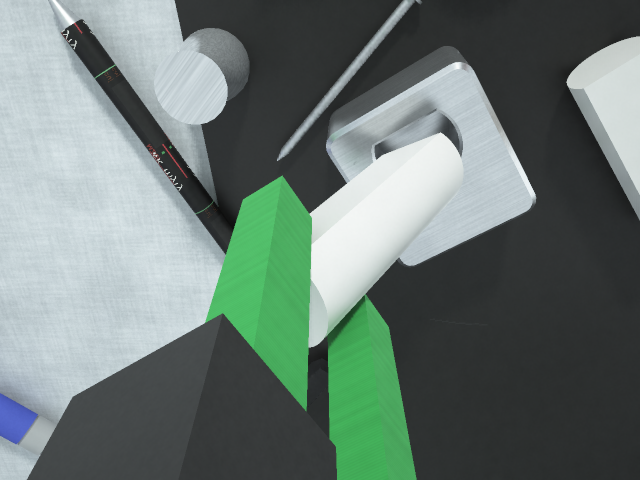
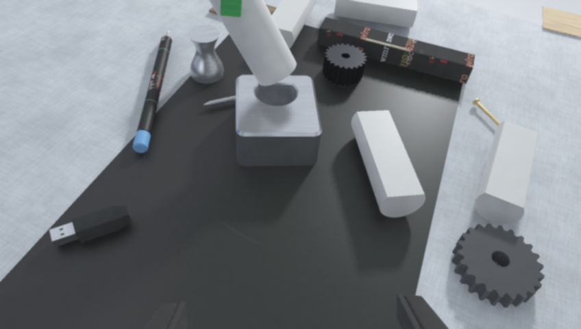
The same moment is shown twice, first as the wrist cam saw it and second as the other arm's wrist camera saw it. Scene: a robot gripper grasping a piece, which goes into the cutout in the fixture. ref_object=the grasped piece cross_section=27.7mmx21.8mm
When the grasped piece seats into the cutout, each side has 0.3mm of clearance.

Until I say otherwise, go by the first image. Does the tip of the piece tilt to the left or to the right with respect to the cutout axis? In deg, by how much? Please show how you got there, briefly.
Tip at x=421, y=166
50 mm back along its center line: x=334, y=246
If it were straight, that would be at x=441, y=244
The difference has a component of 106.0 px to the left
At about 4.08 px/mm, that's 106.0 / 4.08 = 26.0 mm
Its tail end leans asin(26.0 / 50) = 31° that way, so its tip points to the right
So: Right, 31 deg
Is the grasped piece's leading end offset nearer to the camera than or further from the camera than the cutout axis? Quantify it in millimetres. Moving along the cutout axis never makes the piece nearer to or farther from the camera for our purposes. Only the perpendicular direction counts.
0.0 mm
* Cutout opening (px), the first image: x=416, y=149
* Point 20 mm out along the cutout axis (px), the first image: x=422, y=172
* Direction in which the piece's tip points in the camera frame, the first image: [0.56, -0.49, 0.67]
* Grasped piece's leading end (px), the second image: x=277, y=72
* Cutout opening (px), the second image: x=276, y=91
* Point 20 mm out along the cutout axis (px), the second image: x=277, y=66
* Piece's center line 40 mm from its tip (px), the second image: x=246, y=18
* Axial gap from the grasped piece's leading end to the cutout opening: 15.5 mm
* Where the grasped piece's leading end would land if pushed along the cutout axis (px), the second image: x=276, y=91
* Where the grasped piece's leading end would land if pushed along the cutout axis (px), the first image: x=416, y=149
